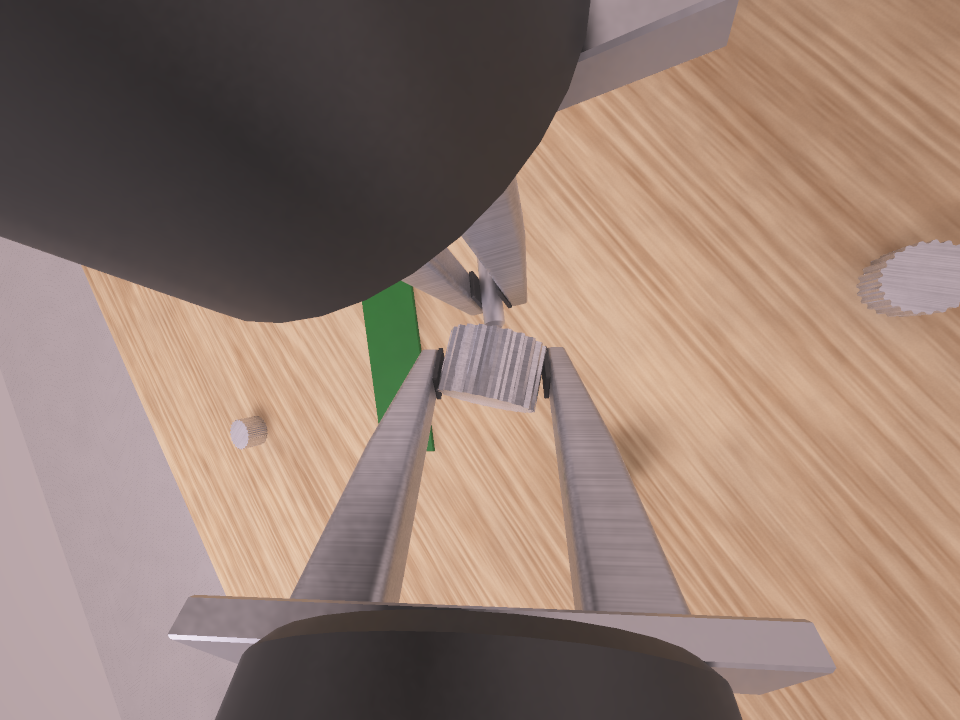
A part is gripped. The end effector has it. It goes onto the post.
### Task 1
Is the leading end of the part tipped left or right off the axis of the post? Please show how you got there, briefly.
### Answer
Leading end at (498, 341)
10 mm back along its center line: (491, 372)
If it were straight, that would be at (502, 373)
The difference has a component of 10.7 px left
At about 3.35 px/mm, that's 10.7 / 3.35 = 3.2 mm
Its back end leans asin(3.2 / 10) = 19° that way, so its leading end points right
Answer: Right

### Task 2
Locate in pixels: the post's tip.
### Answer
(495, 327)

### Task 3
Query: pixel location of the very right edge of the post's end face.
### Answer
(502, 326)

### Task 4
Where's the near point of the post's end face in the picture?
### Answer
(494, 325)

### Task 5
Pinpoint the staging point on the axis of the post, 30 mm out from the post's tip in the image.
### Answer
(506, 424)

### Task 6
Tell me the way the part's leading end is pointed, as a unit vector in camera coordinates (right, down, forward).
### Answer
[0.22, -0.96, 0.19]

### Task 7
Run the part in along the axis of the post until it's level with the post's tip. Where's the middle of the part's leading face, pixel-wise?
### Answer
(496, 326)

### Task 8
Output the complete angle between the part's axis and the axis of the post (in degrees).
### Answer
19
